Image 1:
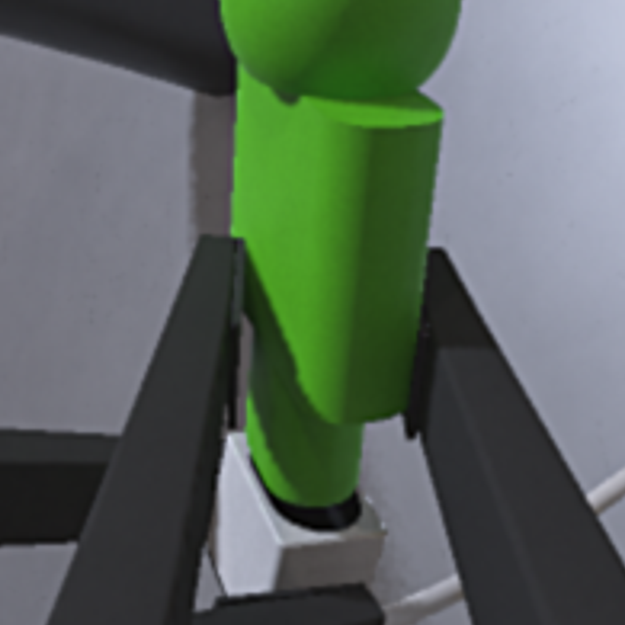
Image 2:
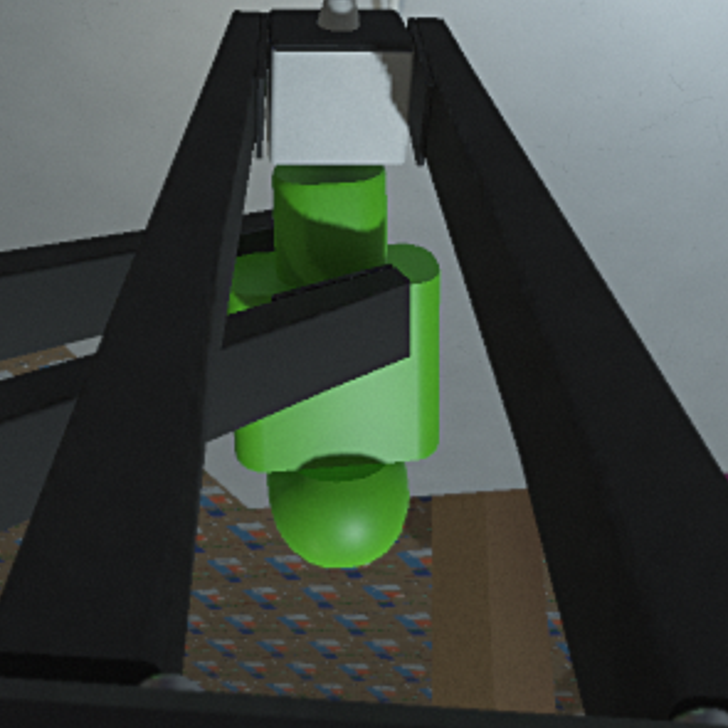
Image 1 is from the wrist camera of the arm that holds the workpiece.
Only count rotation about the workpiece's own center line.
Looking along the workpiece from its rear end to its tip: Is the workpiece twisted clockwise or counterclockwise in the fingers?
counterclockwise
